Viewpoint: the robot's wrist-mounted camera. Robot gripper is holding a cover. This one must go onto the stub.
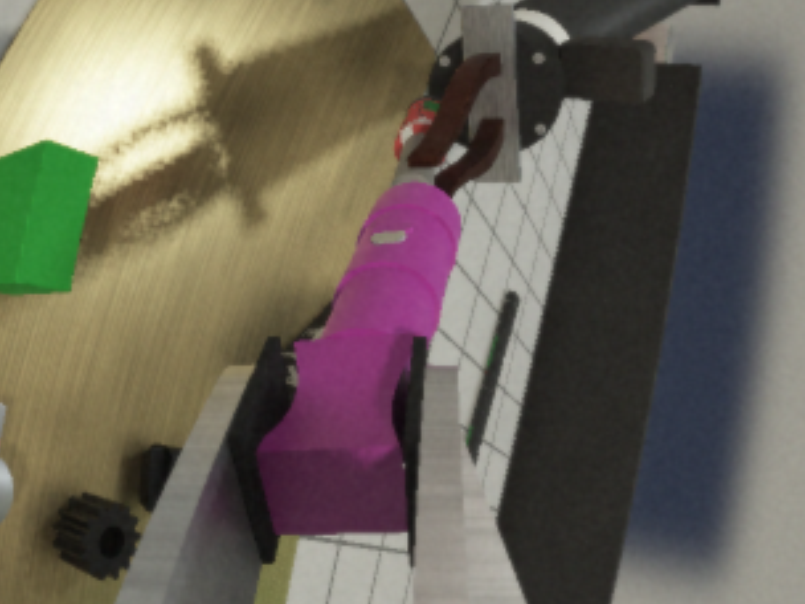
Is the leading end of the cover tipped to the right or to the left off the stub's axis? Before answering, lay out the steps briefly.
Leading end at [415, 225]
50 mm back along its center line: [381, 323]
If it were straight, that would be at [399, 324]
The difference has a component of 17.6 px to the left
At about 5.43 px/mm, that's 17.6 / 5.43 = 3.2 mm
Its back end leans asin(3.2 / 50) = 4° that way, so its leading end points to the right
So: Right
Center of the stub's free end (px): [410, 194]
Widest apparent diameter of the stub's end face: 37 px
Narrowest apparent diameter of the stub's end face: 34 px
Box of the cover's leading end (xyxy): [369, 181, 461, 266]
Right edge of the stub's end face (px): [428, 197]
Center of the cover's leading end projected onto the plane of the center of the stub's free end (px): [420, 190]
